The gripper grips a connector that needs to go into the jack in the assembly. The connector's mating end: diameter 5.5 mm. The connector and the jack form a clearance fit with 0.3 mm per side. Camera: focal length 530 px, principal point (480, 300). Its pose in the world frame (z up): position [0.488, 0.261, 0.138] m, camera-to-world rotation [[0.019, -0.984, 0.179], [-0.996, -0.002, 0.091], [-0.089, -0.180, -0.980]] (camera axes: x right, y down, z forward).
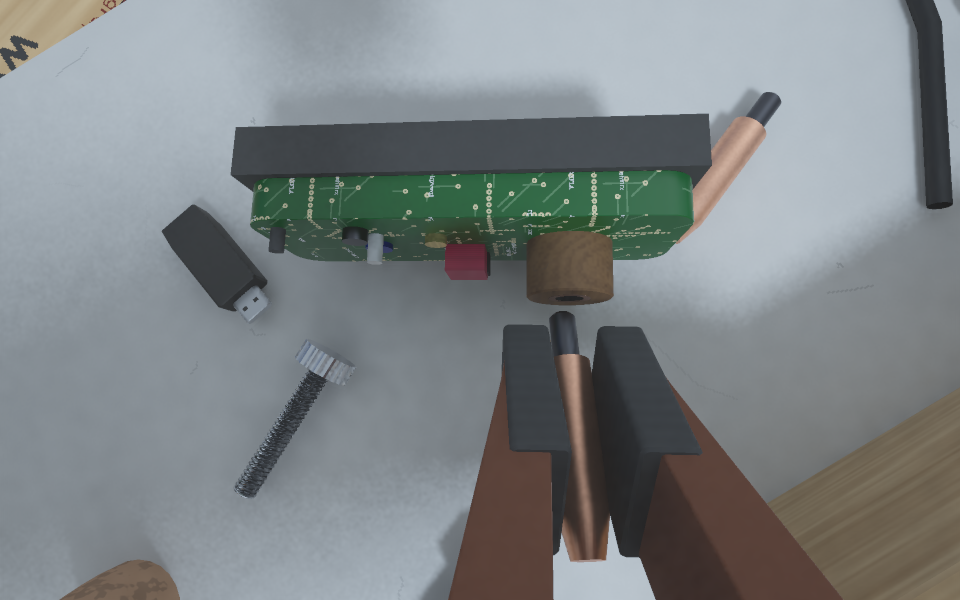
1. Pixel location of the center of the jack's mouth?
(569, 298)

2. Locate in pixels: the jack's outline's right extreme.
(583, 298)

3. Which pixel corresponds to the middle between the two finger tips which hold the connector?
(567, 373)

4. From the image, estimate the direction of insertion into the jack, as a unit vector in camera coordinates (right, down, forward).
[0.02, -0.98, 0.18]

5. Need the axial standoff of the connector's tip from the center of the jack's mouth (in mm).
4 mm

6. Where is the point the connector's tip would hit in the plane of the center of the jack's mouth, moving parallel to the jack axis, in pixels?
(561, 298)

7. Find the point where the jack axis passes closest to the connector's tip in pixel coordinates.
(569, 315)

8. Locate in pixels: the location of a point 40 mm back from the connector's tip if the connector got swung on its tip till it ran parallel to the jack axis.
(563, 515)

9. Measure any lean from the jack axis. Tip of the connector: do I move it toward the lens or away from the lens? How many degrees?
Toward the lens, 19°

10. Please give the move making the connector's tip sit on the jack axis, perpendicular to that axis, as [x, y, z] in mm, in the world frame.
[0.0, -1.7, 0.0]

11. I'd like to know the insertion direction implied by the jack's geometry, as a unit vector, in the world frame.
[1.00, 0.00, 0.00]

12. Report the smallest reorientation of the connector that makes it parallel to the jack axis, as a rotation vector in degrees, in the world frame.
[0, -19, -4]

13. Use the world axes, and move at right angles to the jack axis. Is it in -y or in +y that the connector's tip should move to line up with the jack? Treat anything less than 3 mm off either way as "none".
none

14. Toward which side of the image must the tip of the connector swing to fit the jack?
Right

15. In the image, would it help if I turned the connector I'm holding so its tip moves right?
Yes
